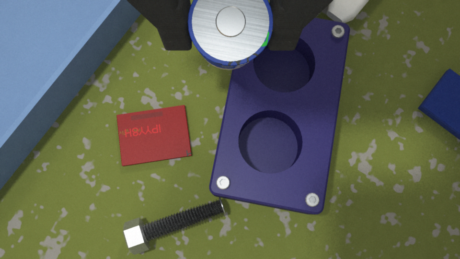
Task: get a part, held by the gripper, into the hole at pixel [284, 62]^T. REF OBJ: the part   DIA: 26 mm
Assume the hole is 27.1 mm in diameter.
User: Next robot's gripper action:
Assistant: Swing the part's upper end 4 deg to the left and 17 deg away from the viewer, pivoting on its bottom. Shift the part 25.2 mm to the right and 2.4 mm toward the viewer. Then slide it straight in.

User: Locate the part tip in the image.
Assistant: [228, 38]

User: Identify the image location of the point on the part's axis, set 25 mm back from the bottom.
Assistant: [229, 31]

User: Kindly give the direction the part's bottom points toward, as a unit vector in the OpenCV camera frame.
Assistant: [-0.02, -0.11, 0.99]

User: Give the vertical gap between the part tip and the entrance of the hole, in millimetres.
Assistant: 11.3

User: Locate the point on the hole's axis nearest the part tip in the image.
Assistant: [287, 53]

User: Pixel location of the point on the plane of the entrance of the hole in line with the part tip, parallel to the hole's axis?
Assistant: [228, 48]

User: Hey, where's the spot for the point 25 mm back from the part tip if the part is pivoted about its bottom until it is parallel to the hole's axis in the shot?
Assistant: [227, 10]
